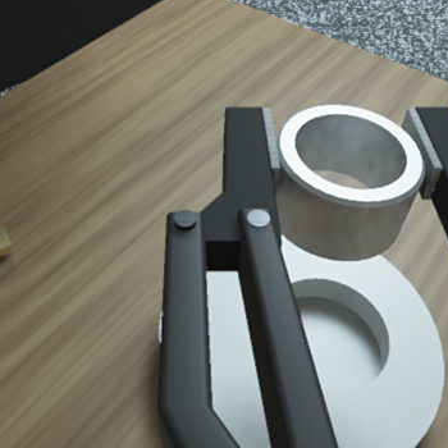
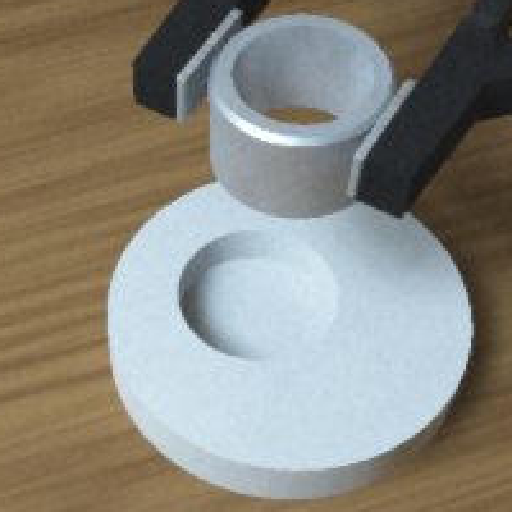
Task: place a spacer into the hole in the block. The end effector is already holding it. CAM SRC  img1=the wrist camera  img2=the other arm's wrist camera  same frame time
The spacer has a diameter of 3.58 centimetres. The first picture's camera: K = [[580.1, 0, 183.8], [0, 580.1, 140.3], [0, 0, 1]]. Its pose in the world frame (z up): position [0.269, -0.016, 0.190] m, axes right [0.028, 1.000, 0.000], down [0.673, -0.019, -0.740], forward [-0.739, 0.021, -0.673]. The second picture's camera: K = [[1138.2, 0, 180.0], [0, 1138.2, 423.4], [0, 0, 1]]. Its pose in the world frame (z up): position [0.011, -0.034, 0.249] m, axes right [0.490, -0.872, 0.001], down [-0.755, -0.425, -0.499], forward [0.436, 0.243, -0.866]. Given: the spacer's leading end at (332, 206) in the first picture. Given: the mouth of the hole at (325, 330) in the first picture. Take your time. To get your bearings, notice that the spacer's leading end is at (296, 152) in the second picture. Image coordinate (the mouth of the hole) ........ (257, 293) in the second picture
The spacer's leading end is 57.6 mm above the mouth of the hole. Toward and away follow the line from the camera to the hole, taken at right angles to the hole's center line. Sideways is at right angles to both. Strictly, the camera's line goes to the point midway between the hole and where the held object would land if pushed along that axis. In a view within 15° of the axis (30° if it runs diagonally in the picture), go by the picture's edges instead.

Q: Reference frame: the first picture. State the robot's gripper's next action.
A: Shift the spacer 8 mm right. Then push it straight in.
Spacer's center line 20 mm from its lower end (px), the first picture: (349, 152)
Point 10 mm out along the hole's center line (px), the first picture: (331, 314)
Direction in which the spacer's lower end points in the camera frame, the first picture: [-0.04, 0.74, 0.67]
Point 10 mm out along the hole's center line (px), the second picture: (260, 268)
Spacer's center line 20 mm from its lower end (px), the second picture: (302, 78)
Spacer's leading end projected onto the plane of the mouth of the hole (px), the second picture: (275, 314)
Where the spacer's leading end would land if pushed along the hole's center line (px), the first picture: (302, 320)

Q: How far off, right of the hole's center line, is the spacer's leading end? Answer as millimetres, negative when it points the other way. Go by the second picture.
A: 5

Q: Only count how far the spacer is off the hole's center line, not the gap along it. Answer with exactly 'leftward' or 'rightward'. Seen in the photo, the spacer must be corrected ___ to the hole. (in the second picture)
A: leftward
